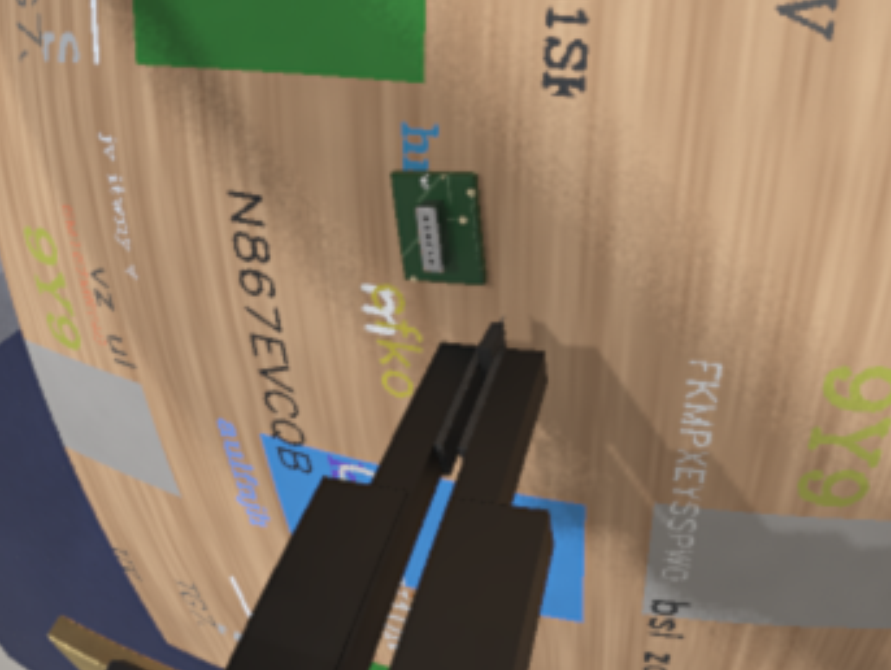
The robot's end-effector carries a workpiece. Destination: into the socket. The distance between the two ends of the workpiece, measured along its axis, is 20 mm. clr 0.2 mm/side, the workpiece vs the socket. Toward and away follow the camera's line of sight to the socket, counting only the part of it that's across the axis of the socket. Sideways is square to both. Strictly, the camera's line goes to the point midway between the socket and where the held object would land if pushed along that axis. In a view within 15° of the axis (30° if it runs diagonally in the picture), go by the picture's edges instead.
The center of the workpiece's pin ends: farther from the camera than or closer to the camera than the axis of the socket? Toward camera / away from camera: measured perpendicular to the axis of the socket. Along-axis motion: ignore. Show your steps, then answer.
Leading end at (505, 336), socket at (428, 241)
Gap along the axis ≈ 0.3 mm
Pushed straight in, it lands at (505, 336)
Its miss has a component of 31.5 px farther from the camera
Scale that way ≈ 2.99 px/mm
Offset = 31.5 / 2.99 = 10.5 mm
So: farther
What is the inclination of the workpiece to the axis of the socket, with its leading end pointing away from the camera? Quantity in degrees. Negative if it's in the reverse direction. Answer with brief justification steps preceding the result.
If it were straight, the workpiece would be seen about 36° from end-on
It's seen about 34° from end-on
Its rear end leans 36 - 34 = 2° closer to the camera, so its leading end points farther from the camera
So: 2
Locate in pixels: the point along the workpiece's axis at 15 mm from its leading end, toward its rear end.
(491, 365)
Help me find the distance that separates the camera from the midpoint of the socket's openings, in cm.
19.6 cm
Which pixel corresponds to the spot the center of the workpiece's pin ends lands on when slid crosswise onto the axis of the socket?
(428, 241)
